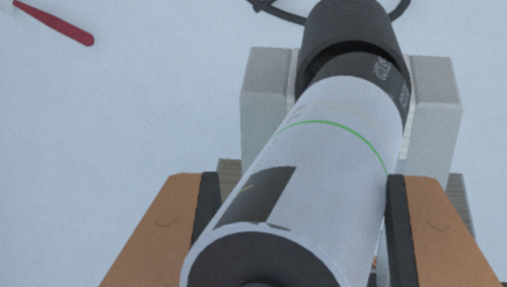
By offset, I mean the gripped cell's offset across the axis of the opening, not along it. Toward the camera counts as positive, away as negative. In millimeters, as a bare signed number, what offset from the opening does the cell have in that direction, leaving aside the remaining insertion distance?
1.7

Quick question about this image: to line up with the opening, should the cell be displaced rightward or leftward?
It should be displaced leftward.

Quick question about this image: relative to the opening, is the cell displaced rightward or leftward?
It's displaced rightward.

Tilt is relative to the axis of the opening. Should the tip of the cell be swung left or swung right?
It should be swung left.

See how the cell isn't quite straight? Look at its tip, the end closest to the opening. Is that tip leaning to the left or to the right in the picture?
Right
